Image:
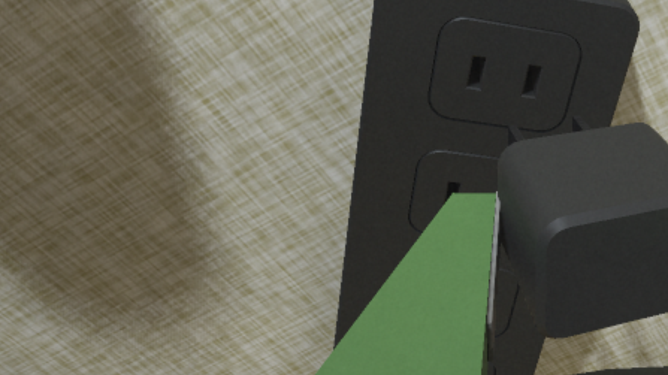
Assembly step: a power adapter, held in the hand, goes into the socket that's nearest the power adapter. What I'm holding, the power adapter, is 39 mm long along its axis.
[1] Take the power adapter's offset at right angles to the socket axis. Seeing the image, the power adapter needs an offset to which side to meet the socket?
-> The left
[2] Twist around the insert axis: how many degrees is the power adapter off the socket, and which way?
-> 11.6°, counterclockwise
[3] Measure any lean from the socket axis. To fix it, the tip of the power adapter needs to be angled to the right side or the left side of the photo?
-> It needs to be angled to the right side.
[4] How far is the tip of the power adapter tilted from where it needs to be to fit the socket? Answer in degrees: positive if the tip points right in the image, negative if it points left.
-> -12.8°
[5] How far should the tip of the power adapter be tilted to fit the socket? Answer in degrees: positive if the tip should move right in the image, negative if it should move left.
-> +12.8°
